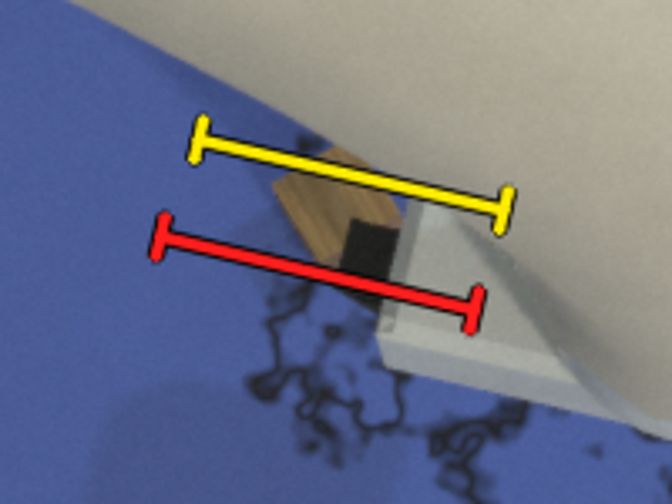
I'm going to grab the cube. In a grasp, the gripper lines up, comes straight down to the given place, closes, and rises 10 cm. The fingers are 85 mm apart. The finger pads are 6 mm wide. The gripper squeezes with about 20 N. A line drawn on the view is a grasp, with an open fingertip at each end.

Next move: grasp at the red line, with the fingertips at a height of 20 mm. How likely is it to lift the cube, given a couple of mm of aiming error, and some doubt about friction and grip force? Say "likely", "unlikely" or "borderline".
unlikely
